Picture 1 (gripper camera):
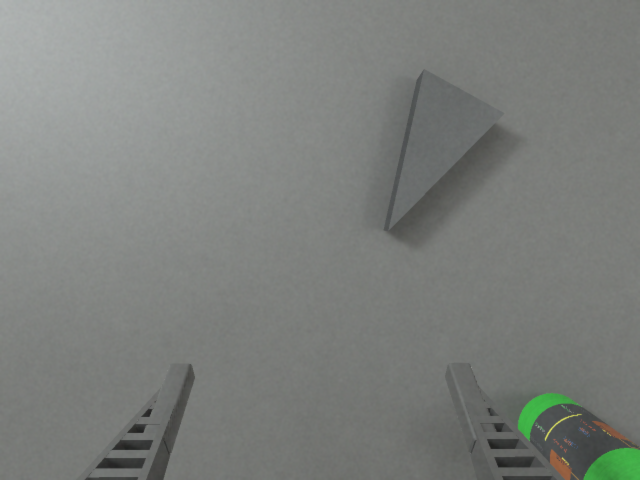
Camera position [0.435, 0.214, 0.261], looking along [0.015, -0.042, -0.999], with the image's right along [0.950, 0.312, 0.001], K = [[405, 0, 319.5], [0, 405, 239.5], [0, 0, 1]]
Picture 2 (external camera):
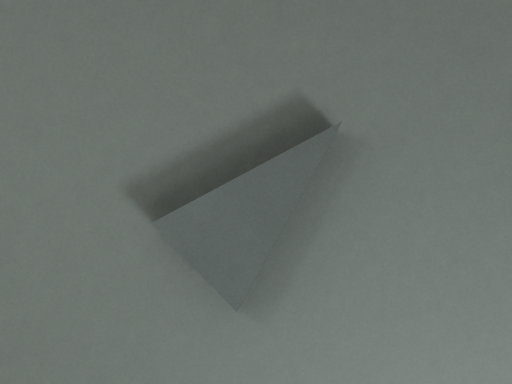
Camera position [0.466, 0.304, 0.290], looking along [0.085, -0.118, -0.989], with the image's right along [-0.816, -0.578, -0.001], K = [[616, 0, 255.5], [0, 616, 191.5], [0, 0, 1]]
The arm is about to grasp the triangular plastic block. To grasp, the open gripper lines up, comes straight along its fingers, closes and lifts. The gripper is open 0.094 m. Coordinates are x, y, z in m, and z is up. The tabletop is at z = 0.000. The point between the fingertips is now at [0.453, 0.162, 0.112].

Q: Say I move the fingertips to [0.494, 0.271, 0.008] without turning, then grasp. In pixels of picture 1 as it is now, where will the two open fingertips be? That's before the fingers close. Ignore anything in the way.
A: [361, 165] and [512, 165]

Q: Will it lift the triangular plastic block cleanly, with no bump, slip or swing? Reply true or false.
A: true

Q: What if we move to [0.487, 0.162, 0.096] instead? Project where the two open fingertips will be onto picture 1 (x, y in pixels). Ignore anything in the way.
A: [285, 381] and [512, 381]

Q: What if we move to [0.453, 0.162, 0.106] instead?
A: [199, 364] and [440, 363]

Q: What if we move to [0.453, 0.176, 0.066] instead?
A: [231, 309] and [425, 308]

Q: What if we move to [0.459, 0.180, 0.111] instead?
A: [224, 329] and [475, 328]
